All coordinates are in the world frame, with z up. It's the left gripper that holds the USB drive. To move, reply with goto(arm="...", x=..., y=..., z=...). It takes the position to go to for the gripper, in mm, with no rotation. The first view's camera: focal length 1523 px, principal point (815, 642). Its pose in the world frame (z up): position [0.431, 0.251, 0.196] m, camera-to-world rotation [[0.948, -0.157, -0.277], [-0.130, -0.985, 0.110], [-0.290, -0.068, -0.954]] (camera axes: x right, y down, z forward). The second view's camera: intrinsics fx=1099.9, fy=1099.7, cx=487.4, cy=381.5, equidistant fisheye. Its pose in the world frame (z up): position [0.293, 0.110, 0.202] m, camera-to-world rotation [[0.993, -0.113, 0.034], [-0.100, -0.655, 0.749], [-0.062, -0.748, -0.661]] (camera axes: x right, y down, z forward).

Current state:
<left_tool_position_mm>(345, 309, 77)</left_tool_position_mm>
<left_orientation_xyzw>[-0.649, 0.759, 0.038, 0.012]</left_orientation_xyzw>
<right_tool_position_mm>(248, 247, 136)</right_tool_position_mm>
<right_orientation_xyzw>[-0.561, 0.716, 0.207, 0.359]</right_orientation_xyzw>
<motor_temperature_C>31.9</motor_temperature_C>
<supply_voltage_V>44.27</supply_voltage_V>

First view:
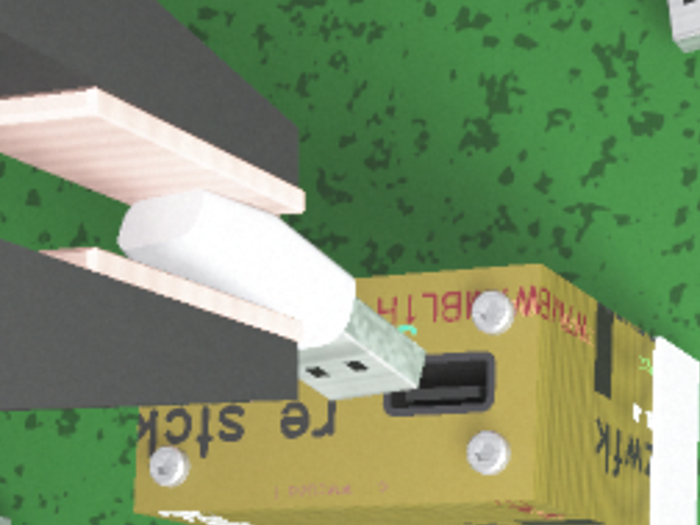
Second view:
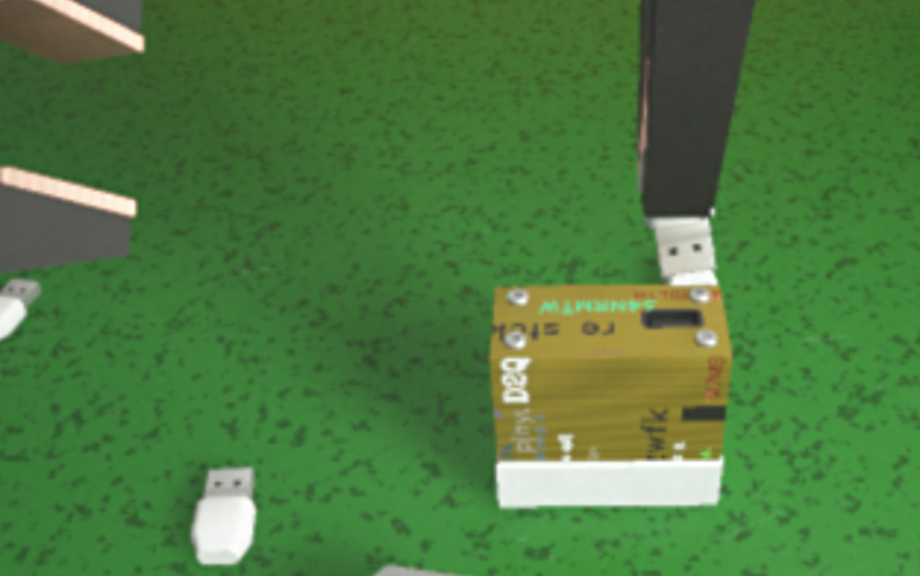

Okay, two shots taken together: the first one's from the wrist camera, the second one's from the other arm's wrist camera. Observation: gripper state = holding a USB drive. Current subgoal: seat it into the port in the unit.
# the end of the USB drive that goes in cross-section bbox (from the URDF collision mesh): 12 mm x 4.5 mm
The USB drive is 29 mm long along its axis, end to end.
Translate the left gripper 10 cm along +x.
goto(arm="left", x=445, y=309, z=77)
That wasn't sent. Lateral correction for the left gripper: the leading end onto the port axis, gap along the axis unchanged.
goto(arm="left", x=343, y=313, z=77)
